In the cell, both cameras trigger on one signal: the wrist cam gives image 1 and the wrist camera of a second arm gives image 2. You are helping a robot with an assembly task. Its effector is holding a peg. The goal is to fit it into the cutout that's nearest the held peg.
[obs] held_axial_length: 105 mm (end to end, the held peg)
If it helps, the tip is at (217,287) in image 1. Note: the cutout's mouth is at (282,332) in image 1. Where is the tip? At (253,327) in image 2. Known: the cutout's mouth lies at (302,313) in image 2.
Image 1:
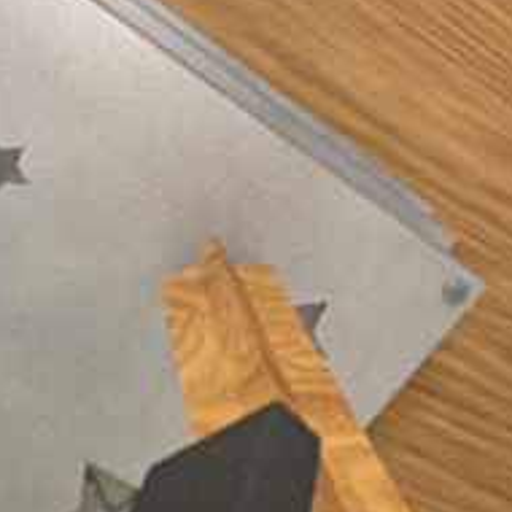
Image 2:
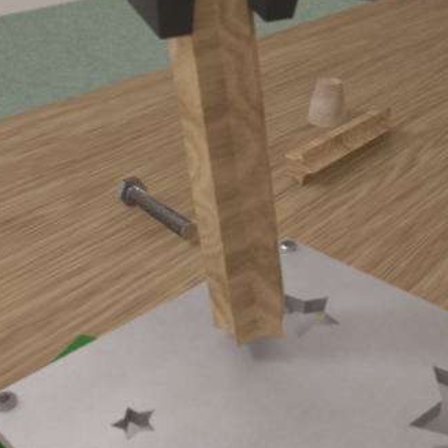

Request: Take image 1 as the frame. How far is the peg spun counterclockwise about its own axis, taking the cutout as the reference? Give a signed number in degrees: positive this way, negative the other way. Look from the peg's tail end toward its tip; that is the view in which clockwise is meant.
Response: -14
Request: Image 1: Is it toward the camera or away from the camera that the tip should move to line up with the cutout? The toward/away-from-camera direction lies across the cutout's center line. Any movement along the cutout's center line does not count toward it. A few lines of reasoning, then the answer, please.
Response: Image 1: tip at (217,287), cutout at (282,332)
Image 2: tip at (253,327), cutout at (302,313)
Let g be the gap along the axis, d the offset away from image 1's camera, and s the offset to the right in image 1
s ≈ -11.5 mm
In image 1 it looks -11.7 mm out along the axis: 0.48 g + 0.88 d + 0.05 s = -11.7
In image 2 it looks -4.5 mm out along the axis: 0.81 g + 0.03 d + 0.59 s = -4.5
Solving: g = 3.4 mm, d = -14.5 mm
Answer: away
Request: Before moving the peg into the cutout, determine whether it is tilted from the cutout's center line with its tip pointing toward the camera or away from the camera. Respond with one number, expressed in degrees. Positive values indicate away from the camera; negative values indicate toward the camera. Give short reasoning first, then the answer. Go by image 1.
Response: If it were straight, the peg would be seen about 25° from end-on
It's seen about 20° from end-on
Its tail end leans 25 - 20 = 5° toward the camera, so its tip points away from the camera
Answer: 5
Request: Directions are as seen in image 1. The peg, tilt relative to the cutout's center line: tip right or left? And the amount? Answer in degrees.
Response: 5° left
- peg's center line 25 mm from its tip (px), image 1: (234,331)
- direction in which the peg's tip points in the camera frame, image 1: [-0.36, -0.37, 0.85]
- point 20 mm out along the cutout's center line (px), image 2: (304,257)
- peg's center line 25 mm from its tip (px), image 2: (243,249)
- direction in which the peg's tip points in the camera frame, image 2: [0.12, 0.90, 0.41]
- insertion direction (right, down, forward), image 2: [0.02, 0.86, 0.50]
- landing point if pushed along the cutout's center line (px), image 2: (253,336)
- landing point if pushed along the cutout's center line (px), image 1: (216,280)
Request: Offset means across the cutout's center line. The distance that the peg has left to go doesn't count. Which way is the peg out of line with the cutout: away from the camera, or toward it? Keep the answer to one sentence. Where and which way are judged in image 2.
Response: It is out of line toward the camera.
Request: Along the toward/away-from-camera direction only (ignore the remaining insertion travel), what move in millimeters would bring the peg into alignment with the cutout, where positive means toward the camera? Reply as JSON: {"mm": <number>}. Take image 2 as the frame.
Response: {"mm": -11.6}
